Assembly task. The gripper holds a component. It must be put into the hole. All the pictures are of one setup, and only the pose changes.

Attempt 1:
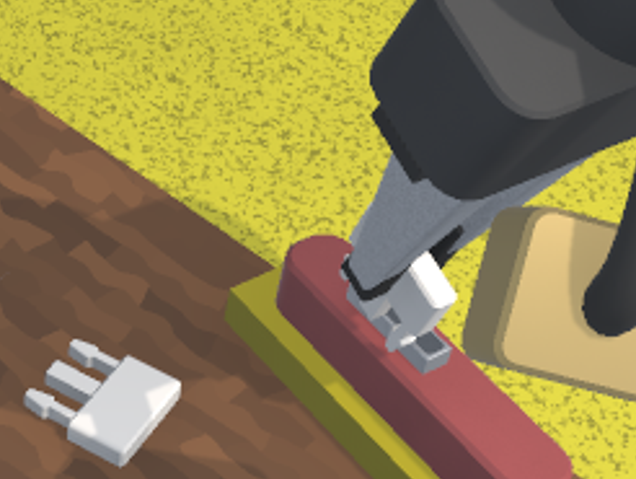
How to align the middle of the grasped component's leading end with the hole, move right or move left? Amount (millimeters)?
8.6 mm right
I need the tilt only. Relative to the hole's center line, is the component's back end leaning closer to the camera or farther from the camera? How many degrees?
15 degrees closer
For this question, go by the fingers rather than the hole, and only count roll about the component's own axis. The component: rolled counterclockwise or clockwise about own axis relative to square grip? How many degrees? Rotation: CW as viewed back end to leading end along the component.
1 degree counterclockwise
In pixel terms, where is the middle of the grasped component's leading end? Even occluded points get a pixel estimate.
(371, 308)
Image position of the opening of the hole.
(400, 314)

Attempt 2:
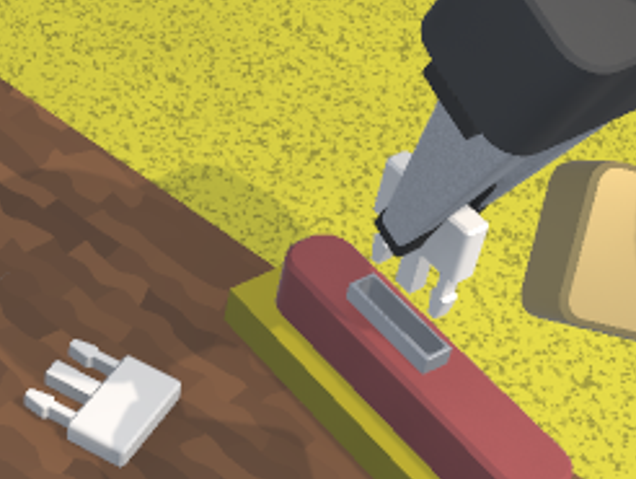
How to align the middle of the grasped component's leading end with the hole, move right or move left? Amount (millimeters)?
0.0 mm
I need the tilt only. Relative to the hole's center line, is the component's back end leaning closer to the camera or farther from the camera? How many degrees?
0 degrees
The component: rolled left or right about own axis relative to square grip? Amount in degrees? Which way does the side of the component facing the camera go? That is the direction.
0 degrees
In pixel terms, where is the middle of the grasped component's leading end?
(409, 284)
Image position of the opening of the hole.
(400, 314)

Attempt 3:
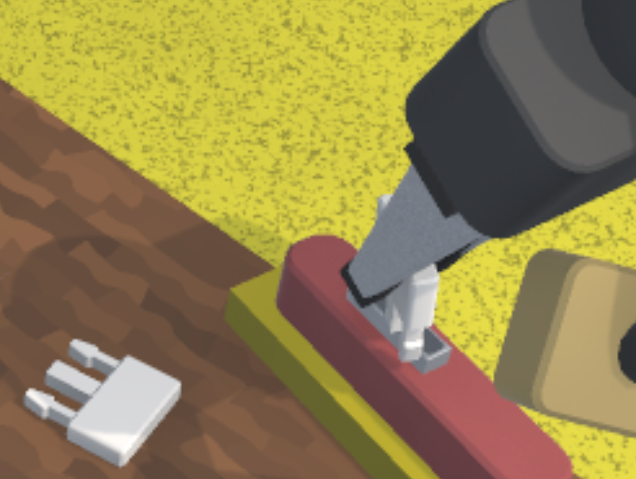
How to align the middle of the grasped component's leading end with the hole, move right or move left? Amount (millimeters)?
0.1 mm right
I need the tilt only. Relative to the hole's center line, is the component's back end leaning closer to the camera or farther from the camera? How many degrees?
4 degrees closer
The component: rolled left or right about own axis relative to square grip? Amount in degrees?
24 degrees left
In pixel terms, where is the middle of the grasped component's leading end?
(396, 324)
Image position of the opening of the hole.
(400, 314)

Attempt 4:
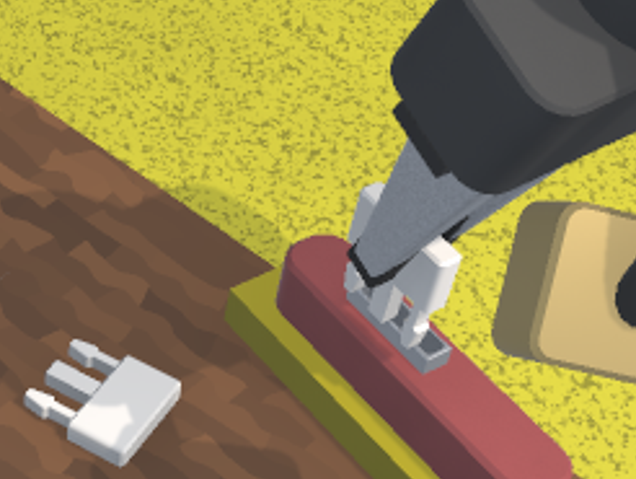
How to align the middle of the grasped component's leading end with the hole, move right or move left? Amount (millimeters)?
5.4 mm right
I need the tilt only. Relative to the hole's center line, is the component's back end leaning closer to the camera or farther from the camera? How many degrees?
1 degree farther
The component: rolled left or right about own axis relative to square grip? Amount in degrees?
0 degrees
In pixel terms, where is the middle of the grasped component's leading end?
(381, 313)
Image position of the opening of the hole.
(400, 314)
